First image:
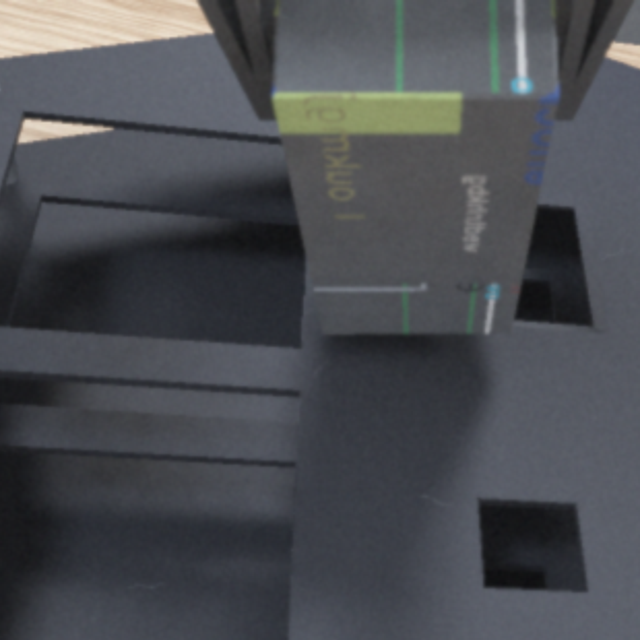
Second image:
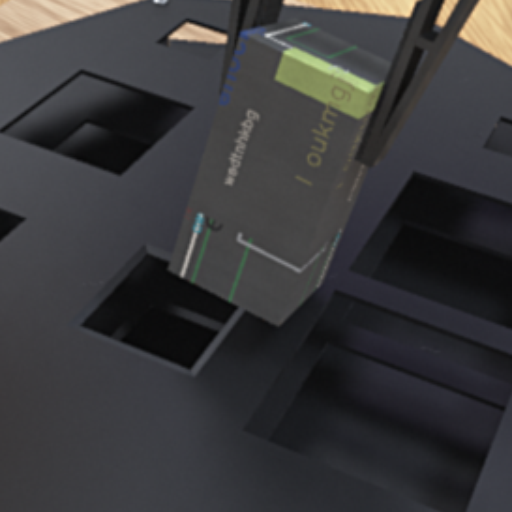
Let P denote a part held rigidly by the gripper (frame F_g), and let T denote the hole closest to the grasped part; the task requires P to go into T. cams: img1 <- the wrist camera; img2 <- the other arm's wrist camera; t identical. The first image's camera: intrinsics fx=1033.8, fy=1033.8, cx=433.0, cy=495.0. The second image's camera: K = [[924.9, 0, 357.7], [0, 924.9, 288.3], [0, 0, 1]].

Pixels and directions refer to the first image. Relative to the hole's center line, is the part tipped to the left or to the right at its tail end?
left

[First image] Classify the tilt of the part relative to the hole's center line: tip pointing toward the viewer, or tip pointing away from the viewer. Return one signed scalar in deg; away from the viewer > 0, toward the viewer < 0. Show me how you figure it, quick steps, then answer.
If it were straight, the part would be seen about 48° from end-on
It's seen about 29° from end-on
Its tail end leans 48 - 29 = 19° toward the viewer, so its tip points away from the viewer
Answer: 19

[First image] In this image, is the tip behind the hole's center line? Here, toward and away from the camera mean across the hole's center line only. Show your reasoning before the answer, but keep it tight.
The first image: tip at (416, 250), hole at (502, 253)
The second image: tip at (248, 277), hole at (167, 305)
Let g be the gap along the axis, d the offset away from the first image's camera, and s the offset to the right in the first image
s ≈ -13.2 mm
In the first image it looks -2.9 mm out along the axis: 0.75 g + 0.66 d + 0.03 s = -2.9
In the second image it looks 5.6 mm out along the axis: 0.71 g - 0.5 d + 0.49 s = 5.6
Solving: g = 8.0 mm, d = -12.8 mm
Answer: no
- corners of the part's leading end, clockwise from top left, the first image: (326, 170), (505, 170), (510, 334), (323, 334)
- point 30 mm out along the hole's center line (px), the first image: (545, 94)
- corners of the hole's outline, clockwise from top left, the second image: (147, 250), (250, 289), (190, 367), (79, 323)
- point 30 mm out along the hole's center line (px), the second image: (163, 202)
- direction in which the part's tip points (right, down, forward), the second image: [-0.35, 0.82, 0.45]
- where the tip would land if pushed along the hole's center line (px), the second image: (247, 302)
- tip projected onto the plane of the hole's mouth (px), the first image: (409, 288)

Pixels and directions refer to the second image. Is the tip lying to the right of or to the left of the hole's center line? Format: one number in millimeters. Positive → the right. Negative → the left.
18.3

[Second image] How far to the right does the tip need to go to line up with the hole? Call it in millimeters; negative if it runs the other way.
-18.3
